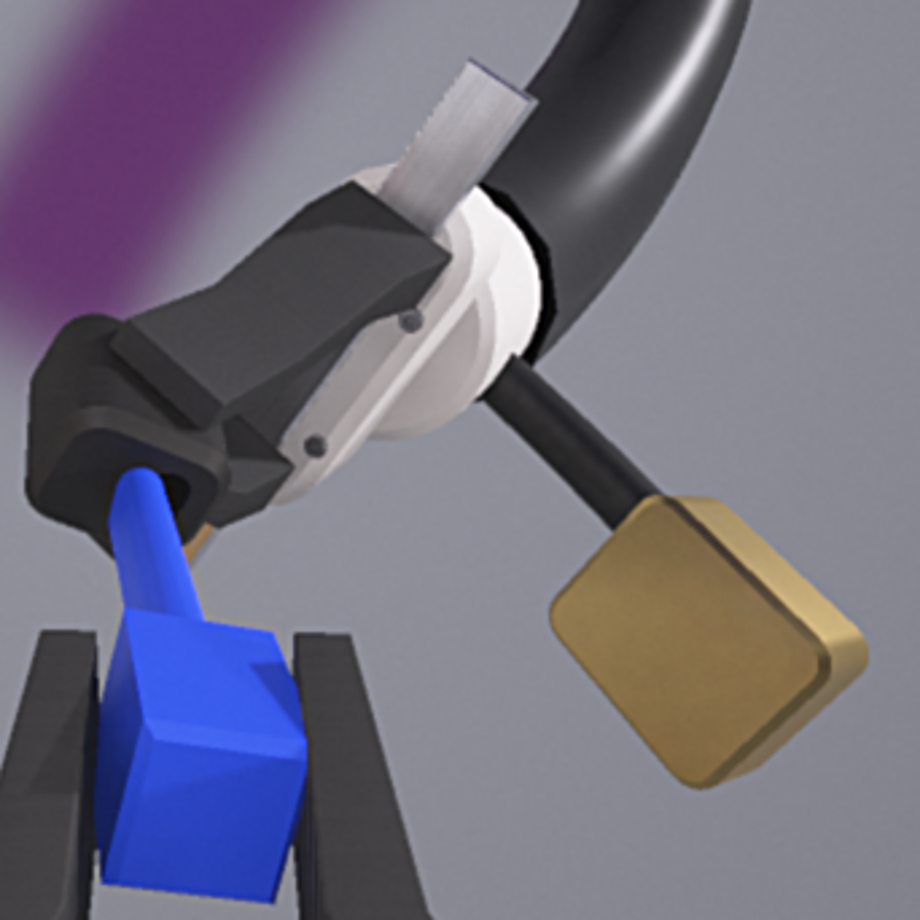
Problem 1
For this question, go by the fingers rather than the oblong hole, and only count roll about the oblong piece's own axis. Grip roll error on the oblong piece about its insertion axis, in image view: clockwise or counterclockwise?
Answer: clockwise
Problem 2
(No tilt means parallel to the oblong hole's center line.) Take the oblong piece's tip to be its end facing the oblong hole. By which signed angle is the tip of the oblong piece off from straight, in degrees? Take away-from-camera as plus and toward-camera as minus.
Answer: +17°
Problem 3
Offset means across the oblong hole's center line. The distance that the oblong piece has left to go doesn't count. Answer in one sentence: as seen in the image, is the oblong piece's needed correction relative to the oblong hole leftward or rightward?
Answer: Its needed correction is rightward.
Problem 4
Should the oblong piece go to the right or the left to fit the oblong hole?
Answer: It should go to the right.
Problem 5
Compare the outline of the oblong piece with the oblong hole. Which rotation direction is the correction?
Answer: Clockwise
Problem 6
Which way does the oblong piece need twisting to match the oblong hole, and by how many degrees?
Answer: Clockwise, 14°
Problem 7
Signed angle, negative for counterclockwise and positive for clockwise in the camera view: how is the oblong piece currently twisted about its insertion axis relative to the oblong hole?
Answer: -14°
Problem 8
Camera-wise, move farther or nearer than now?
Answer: Farther
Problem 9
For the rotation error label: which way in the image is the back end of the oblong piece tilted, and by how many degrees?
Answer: Right, 4°
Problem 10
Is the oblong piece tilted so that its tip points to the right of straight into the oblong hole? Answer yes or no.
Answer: no
